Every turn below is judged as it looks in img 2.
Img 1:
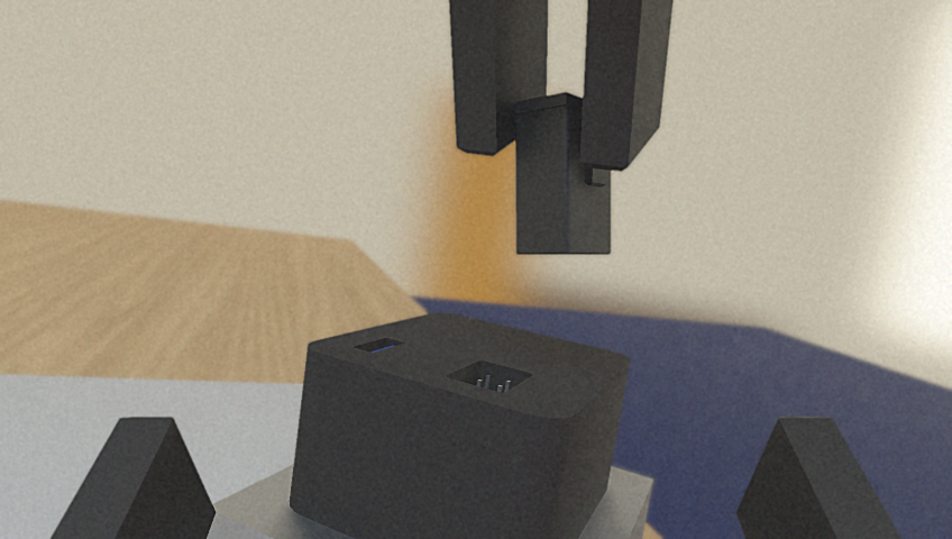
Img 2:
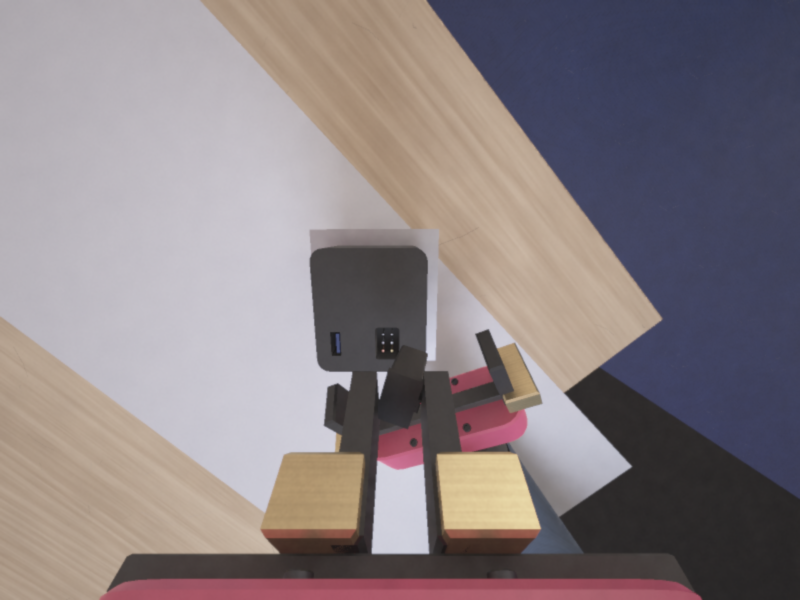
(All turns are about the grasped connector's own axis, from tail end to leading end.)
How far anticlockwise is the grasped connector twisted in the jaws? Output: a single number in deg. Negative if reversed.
-16
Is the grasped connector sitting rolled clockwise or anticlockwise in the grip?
clockwise
